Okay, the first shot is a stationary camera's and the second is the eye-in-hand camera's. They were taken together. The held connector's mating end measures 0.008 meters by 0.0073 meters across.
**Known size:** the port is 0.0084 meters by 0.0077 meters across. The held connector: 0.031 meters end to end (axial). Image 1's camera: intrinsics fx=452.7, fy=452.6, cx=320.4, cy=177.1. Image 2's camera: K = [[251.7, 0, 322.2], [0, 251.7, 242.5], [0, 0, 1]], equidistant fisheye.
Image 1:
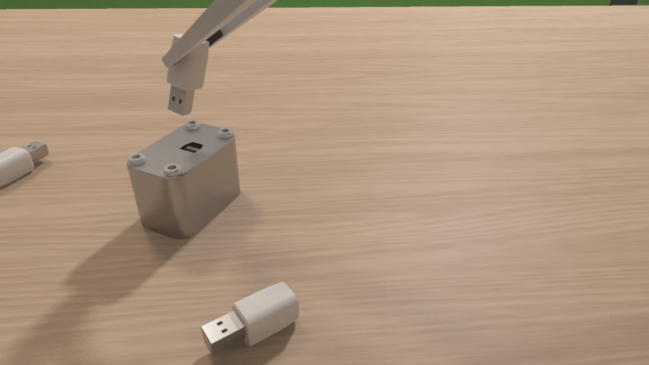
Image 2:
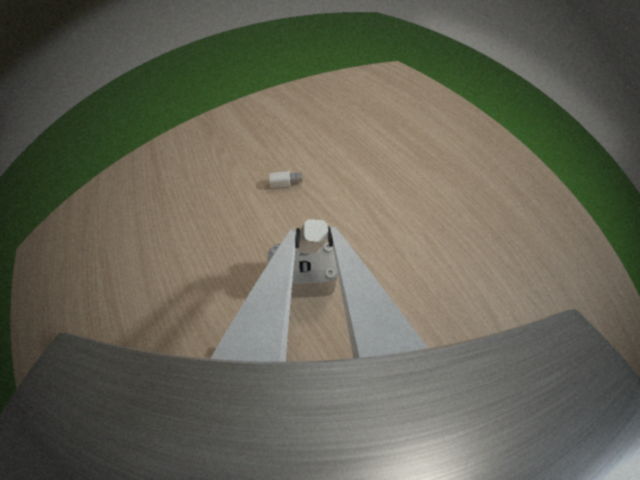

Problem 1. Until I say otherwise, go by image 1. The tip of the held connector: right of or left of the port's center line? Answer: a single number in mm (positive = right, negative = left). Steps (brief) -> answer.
Tip at [180, 111], port at [192, 147]
Gap along the axis ≈ 16.1 mm
Pushed straight in, it lands at [186, 144]
Its miss has a component of 5.8 px left
Scale that way ≈ 2.31 px/mm
Offset = 5.8 / 2.31 = 2.5 mm
Final answer: -2.5
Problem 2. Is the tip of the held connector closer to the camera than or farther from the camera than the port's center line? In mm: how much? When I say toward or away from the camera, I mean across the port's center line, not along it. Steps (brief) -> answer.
Image 1: tip at [180, 111], port at [192, 147]
Image 2: tip at [304, 249], port at [305, 266]
Let g be the gap along the axis, d the offset away from image 1's camera, and s the offset to the right in image 1
s ≈ -2.5 mm
In image 1 it looks 15.8 mm out along the axis: 0.88 g + 0.47 d = 15.8
In image 2 it looks 1.2 mm across the axis (right is positive): 0.79 d + 0.61 s = 1.2
Solving: g = 16.1 mm, d = 3.4 mm
Final answer: Farther, 3.4 mm
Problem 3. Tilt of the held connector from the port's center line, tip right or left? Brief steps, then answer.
Tip at [180, 111]
20 mm back along its center line: [187, 66]
If it were straight, that would be at [173, 66]
The difference has a component of 14.1 px right
At about 2.53 px/mm, that's 14.1 / 2.53 = 5.6 mm
Its top leans asin(5.6 / 20) = 16° that way, so its tip points left
Final answer: Left
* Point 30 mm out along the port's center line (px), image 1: [182, 82]
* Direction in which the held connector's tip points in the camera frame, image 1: [-0.27, 0.88, 0.40]
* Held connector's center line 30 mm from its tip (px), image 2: [315, 231]
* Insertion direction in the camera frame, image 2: [-0.01, 0.49, 0.87]
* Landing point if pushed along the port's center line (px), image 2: [306, 260]
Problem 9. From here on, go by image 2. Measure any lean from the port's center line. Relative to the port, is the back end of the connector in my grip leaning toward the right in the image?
Yes
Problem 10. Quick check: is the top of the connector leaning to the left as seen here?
No.
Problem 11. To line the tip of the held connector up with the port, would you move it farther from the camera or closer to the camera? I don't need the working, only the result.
Closer
